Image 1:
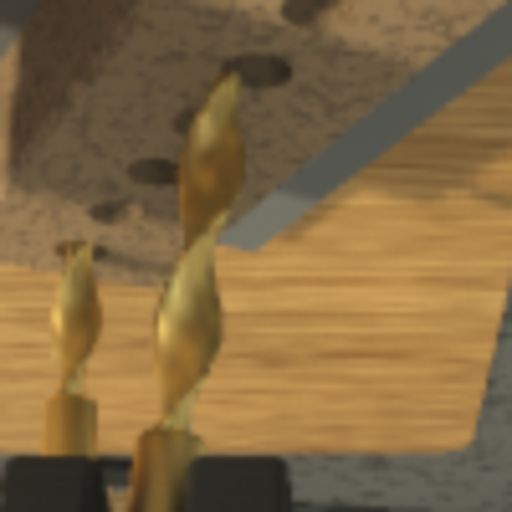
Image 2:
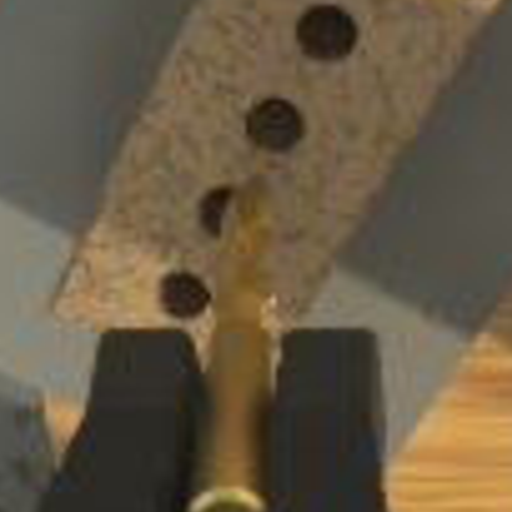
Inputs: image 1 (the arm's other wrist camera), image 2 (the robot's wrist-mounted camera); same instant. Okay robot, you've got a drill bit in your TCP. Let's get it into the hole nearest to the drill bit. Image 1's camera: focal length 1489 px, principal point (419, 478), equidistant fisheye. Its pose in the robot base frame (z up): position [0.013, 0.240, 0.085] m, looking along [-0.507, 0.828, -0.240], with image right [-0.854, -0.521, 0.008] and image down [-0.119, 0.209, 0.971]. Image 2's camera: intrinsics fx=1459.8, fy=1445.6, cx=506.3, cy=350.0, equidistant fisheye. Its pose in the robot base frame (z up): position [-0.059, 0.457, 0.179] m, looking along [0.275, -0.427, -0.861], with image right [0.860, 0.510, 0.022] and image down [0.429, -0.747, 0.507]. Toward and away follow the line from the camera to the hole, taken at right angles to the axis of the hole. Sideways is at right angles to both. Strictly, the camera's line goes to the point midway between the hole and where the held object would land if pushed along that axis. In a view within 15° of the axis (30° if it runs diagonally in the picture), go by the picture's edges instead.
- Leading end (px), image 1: (226, 85)
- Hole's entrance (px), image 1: (257, 71)
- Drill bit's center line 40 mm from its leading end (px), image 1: (173, 433)
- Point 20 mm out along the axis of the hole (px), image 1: (250, 238)
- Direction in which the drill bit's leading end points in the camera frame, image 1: [0.09, -0.97, 0.23]
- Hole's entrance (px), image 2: (226, 213)
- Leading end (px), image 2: (251, 197)
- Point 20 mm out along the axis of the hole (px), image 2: (202, 282)
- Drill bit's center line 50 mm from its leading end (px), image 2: (237, 391)
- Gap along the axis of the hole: 0.4 mm
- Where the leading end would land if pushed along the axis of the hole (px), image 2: (252, 196)
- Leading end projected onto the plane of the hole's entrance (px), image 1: (226, 82)

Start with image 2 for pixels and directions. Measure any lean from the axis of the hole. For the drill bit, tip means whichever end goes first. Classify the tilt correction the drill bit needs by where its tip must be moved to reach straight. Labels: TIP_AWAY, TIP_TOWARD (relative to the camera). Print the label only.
TIP_TOWARD

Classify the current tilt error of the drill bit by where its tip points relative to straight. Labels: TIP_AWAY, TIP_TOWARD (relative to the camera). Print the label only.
TIP_AWAY

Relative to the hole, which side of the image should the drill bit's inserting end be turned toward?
Right

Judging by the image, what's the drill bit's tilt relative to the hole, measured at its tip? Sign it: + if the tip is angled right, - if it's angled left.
-5°

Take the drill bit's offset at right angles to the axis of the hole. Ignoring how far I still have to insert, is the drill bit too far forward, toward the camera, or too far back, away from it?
It's too far forward.

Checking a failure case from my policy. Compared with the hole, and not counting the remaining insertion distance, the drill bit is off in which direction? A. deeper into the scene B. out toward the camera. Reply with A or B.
B
